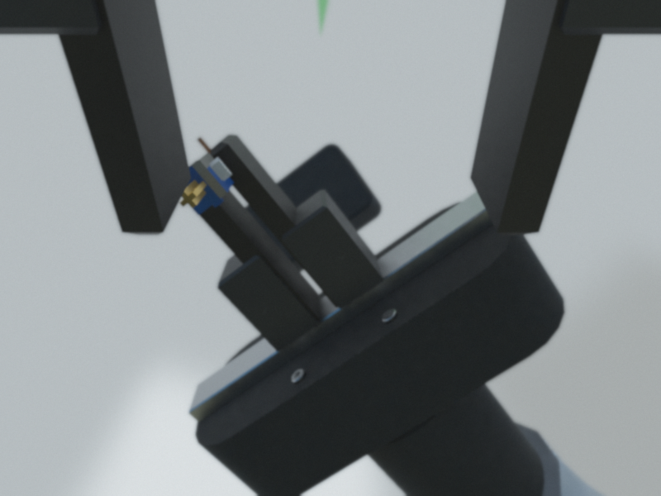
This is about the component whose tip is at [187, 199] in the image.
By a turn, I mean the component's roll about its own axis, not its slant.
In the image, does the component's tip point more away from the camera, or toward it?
toward
